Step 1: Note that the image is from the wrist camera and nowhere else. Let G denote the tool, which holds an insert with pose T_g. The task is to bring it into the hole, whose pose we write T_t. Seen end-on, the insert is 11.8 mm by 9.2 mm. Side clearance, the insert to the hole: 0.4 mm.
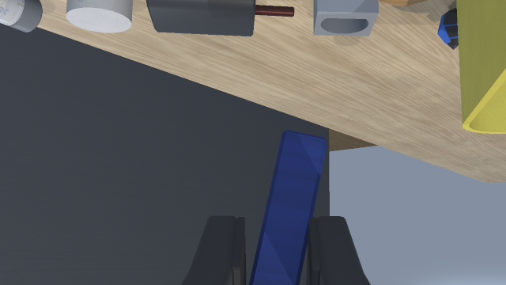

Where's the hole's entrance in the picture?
(344,24)
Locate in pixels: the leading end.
(305,136)
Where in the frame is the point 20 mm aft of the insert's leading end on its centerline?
(288,213)
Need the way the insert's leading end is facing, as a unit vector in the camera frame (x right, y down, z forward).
[0.20, -0.95, 0.24]
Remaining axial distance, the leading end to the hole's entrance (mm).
30 mm
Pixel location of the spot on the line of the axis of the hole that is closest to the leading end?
(345,137)
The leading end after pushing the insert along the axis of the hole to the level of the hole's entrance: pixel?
(305,23)
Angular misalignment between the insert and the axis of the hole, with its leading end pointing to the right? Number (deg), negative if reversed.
11
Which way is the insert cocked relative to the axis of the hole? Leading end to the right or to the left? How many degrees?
right, 11 deg
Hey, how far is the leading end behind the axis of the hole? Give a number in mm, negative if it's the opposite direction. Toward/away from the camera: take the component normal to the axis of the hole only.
-1
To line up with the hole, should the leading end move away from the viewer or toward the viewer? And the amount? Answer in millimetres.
away, 1 mm
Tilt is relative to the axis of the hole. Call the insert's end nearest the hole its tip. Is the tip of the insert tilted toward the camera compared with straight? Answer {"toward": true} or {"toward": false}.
{"toward": false}
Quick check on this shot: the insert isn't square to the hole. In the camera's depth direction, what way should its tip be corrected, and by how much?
Toward the camera, 5°
